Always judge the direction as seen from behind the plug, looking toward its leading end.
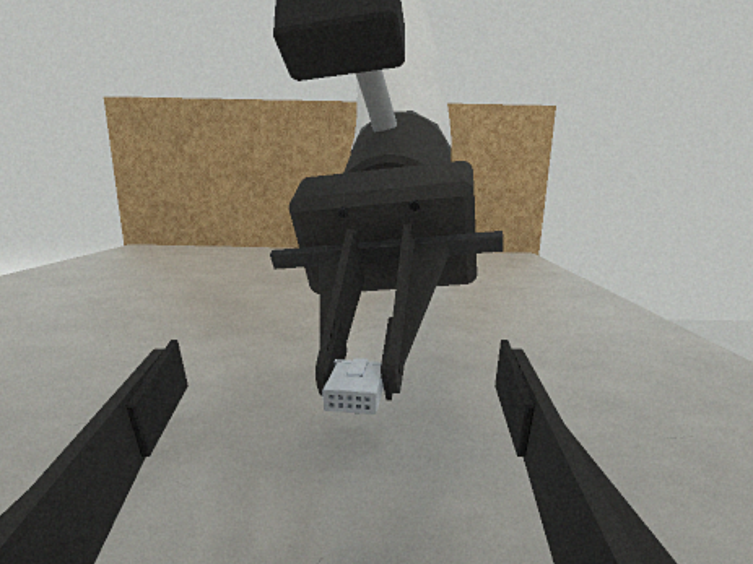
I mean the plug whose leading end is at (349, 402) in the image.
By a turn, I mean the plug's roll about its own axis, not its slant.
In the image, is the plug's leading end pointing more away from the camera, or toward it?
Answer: Toward
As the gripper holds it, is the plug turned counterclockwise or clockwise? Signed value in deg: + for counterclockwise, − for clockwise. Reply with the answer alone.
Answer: 7
